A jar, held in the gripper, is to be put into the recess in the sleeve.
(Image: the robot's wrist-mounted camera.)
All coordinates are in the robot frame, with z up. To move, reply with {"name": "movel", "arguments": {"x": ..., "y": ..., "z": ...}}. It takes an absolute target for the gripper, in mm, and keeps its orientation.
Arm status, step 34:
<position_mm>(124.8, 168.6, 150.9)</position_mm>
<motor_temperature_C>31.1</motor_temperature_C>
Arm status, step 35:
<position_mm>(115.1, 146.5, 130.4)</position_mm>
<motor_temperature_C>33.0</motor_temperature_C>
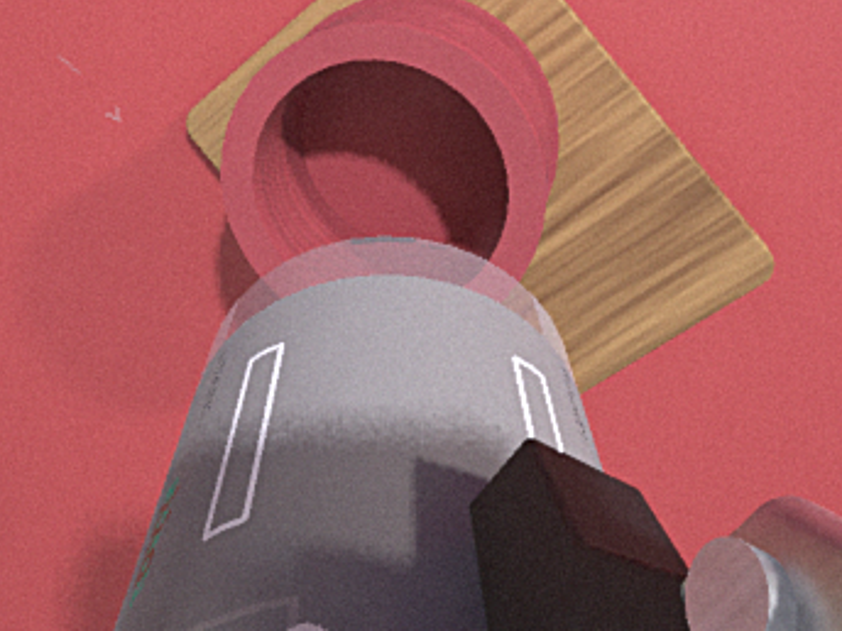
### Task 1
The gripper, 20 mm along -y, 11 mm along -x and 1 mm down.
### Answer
{"name": "movel", "arguments": {"x": 104.1, "y": 126.5, "z": 129.4}}
